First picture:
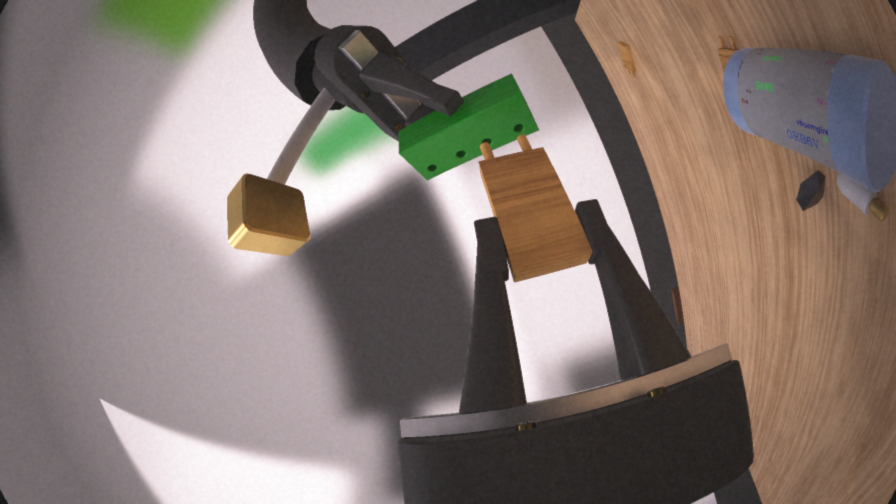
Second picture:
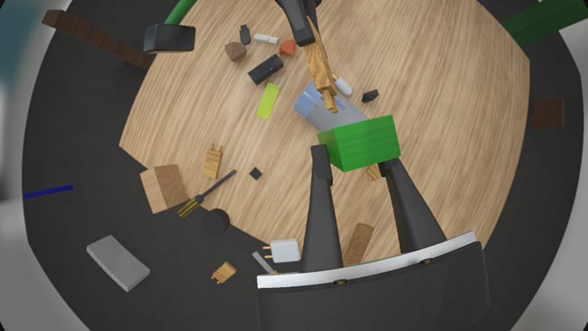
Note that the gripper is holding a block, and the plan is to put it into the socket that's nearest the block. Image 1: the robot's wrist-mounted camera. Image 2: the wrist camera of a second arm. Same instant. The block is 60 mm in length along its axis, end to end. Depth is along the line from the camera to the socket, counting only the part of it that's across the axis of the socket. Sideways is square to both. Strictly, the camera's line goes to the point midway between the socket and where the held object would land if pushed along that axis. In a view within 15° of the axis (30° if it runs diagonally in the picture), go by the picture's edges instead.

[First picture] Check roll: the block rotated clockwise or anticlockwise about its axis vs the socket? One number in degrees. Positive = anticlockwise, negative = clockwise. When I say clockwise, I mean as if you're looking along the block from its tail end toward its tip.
-20
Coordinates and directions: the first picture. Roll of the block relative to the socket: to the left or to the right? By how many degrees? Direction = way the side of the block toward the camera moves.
20 degrees right
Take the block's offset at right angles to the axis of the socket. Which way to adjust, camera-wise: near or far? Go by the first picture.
Far.
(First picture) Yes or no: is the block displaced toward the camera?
Yes
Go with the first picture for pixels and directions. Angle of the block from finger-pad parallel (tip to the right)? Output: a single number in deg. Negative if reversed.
-4
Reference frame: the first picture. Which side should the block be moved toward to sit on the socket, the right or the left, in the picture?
right
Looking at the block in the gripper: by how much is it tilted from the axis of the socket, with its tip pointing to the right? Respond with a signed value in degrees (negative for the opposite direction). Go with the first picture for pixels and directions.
-4
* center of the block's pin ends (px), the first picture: (502,141)
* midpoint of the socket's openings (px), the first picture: (503,135)
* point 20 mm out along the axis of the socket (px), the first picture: (513,166)
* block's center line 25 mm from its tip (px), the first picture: (521,185)
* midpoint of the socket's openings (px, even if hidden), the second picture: (348,125)
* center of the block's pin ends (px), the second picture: (333,111)
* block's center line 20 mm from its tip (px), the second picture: (324,79)
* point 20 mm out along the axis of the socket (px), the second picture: (339,93)
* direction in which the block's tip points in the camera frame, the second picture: [0.23, 0.97, 0.05]
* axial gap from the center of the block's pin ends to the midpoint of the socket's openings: 0.010 m
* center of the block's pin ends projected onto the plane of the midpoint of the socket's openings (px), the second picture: (337,128)
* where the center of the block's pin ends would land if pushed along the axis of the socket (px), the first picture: (497,125)
